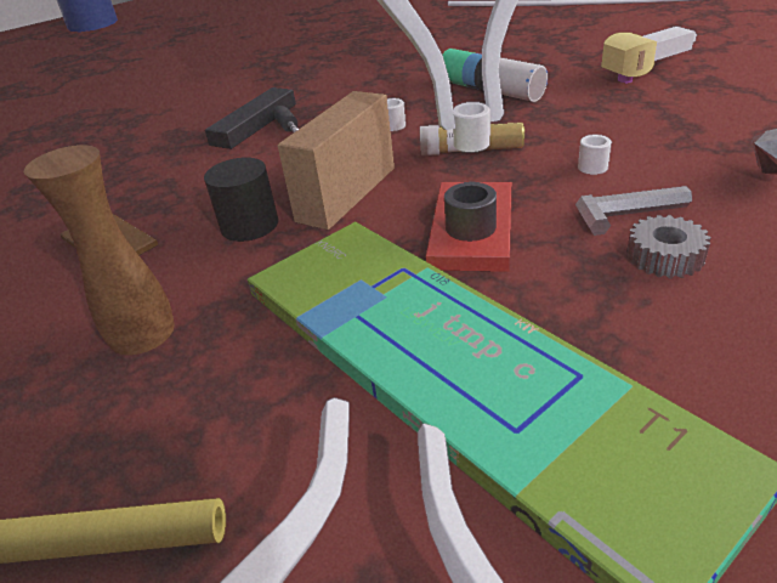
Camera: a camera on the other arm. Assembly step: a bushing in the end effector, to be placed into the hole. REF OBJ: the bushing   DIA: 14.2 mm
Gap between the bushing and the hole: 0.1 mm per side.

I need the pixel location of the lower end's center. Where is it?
(471, 143)

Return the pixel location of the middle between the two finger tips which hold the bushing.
(472, 125)

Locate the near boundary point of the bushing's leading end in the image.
(471, 151)

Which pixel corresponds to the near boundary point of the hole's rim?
(470, 203)

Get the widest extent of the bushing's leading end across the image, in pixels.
36 px

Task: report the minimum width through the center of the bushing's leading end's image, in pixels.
16 px

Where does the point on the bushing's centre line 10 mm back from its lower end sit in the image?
(471, 119)

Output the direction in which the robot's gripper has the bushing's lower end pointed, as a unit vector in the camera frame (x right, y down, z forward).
[0.09, 0.77, 0.63]

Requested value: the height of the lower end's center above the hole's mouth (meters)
0.0198 m

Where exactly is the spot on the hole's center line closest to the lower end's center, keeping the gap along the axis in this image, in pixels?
(469, 149)

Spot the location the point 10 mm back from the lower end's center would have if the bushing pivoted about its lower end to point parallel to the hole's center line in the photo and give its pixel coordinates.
(470, 119)

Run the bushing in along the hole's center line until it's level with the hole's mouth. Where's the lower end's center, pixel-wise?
(472, 187)

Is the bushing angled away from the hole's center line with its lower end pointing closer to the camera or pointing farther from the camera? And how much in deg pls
farther, 1°

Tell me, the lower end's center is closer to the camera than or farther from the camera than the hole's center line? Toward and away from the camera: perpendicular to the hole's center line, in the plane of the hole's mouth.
farther

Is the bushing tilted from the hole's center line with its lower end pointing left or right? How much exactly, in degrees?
0°
